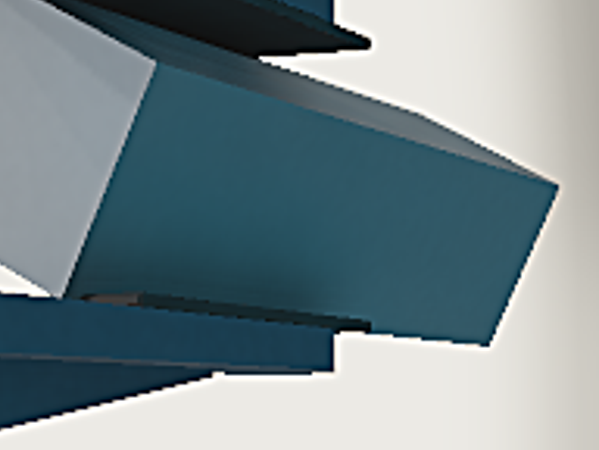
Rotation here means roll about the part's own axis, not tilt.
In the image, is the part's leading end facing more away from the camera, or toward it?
away
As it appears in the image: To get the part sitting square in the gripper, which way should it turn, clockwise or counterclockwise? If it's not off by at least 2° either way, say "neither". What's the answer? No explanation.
counterclockwise
